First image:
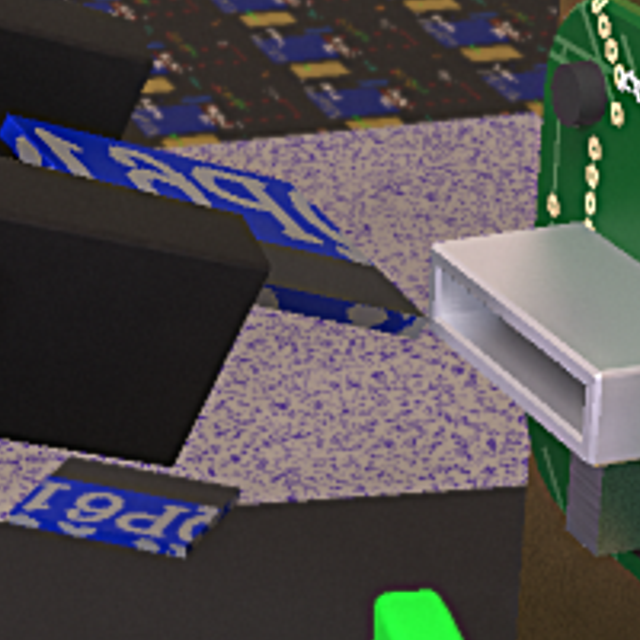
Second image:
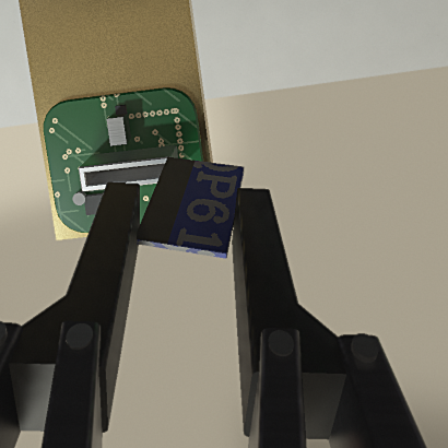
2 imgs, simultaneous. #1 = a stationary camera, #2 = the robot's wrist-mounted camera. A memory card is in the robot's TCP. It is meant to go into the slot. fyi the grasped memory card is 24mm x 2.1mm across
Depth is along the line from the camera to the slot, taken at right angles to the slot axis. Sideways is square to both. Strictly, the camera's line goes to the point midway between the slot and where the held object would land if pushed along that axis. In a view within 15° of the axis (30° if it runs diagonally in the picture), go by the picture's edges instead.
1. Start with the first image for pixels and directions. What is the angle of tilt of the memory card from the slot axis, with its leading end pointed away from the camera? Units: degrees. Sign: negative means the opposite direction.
20

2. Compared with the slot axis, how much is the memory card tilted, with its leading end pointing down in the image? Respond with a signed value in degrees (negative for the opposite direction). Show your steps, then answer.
Leading end at (353, 258)
10 mm back along its center line: (267, 239)
If it were straight, that would be at (247, 273)
The difference has a component of 30.6 px up in the image
At about 11.59 px/mm, that's 30.6 / 11.59 = 2.6 mm
Its rear end leans asin(2.6 / 10) = 15° that way, so its leading end points down in the image
Answer: 15

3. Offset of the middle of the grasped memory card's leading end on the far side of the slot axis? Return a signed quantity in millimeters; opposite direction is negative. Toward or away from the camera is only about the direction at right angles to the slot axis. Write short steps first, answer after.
The first image: leading end at (353, 258), slot at (505, 350)
The second image: leading end at (205, 163), slot at (126, 174)
Let g be the gap along the axis, d the offset away from the first image's camera, and s the offset downward in the first image
s ≈ -9.5 mm
In the first image it looks 11.9 mm out along the axis: 0.91 g + 0.42 d + 0.01 s = 11.9
In the second image it looks -15.8 mm out along the axis: 0.38 g - 0.84 d - 0.38 s = -15.8
Solving: g = 2.1 mm, d = 24.0 mm
Answer: 24.0

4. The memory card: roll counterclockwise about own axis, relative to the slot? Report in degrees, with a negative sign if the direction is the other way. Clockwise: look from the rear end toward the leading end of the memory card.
-10
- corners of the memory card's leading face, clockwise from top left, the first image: (292, 182), (430, 318), (419, 339), (281, 202)
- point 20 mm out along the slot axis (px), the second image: (109, 198)
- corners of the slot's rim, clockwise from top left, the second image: (84, 172), (165, 163), (167, 176), (86, 185)
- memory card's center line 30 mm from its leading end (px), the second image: (181, 242)
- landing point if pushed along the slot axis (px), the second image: (206, 161)
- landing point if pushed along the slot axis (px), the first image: (375, 255)

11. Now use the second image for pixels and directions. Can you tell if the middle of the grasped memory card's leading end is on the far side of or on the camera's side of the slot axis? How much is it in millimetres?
camera's side, 14.5 mm
